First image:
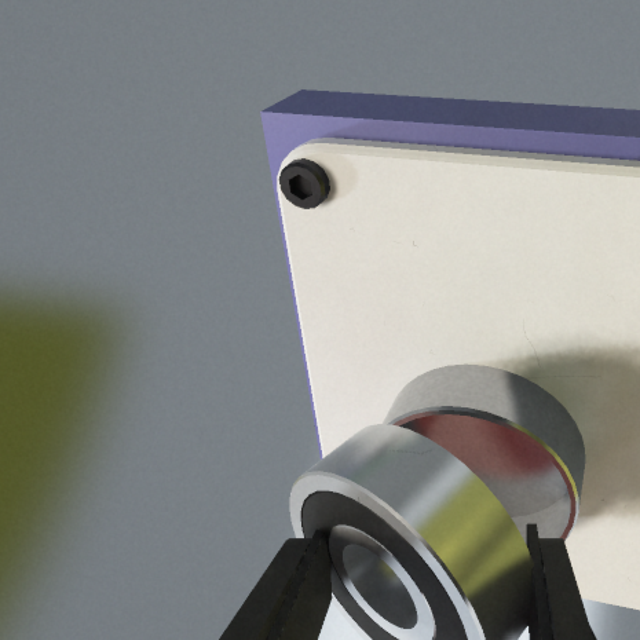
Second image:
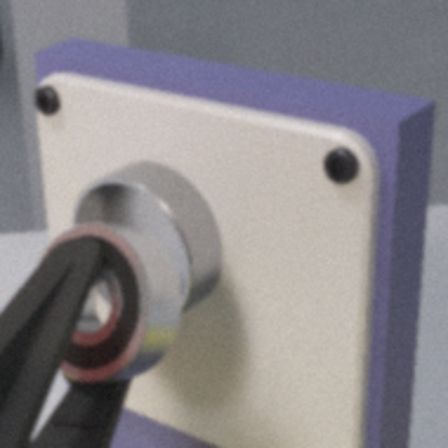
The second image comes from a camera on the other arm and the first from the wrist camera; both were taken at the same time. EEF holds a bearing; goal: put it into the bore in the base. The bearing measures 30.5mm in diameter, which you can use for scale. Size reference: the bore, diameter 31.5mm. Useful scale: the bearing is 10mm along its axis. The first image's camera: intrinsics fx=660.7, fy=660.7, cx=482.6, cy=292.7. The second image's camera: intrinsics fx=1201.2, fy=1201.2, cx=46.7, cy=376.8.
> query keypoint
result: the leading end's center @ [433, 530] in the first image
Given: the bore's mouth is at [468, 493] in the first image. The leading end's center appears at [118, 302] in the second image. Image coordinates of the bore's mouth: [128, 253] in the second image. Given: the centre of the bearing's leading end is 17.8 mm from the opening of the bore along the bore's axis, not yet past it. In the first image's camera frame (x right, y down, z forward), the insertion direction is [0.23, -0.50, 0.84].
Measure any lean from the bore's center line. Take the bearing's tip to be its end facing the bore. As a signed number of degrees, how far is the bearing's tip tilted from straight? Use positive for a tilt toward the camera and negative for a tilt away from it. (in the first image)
+6°
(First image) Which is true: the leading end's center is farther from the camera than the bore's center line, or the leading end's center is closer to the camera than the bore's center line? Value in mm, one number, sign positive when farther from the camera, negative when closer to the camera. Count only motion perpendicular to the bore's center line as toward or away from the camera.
-12
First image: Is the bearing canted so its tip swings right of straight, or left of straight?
Right
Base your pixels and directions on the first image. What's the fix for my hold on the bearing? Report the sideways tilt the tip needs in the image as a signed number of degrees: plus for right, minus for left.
-23°
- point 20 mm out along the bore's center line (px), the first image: [430, 610]
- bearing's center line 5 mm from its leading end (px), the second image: [102, 302]
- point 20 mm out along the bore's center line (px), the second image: [64, 289]
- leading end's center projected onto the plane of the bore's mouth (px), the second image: [175, 268]
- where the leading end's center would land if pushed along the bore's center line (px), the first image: [469, 432]
